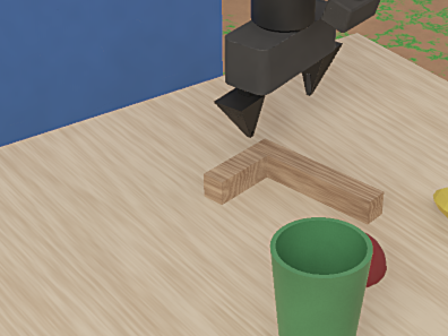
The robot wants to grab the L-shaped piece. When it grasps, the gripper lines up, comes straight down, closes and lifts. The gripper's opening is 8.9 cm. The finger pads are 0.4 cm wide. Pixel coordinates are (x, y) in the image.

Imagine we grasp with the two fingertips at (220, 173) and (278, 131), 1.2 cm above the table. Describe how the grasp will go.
A finger hits the L-shaped piece on the way in.
